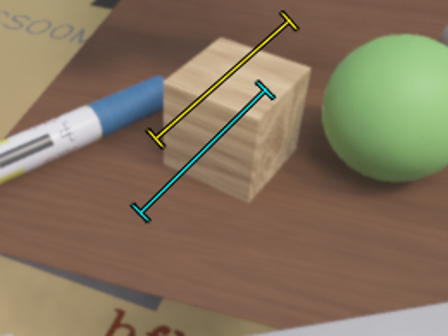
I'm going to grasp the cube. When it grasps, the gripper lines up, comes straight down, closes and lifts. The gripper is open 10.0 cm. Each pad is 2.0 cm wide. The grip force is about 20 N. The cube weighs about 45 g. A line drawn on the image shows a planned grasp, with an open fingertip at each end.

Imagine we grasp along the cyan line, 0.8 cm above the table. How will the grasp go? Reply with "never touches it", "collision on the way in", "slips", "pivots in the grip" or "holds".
holds
